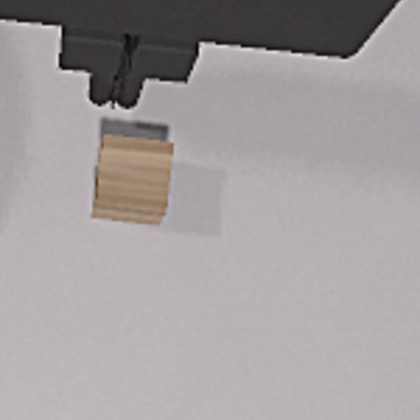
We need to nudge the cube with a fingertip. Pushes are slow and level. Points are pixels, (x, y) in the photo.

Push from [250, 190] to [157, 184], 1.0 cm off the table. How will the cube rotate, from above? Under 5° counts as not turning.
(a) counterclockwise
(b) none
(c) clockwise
b
